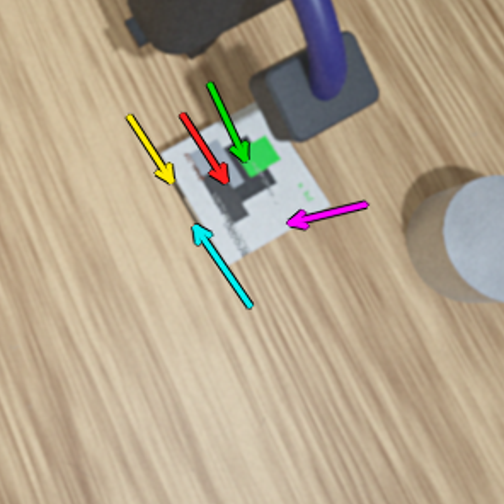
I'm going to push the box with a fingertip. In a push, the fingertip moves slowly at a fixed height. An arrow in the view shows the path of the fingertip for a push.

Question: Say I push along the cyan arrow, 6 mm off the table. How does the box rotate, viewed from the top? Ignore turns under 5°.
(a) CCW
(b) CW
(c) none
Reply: b
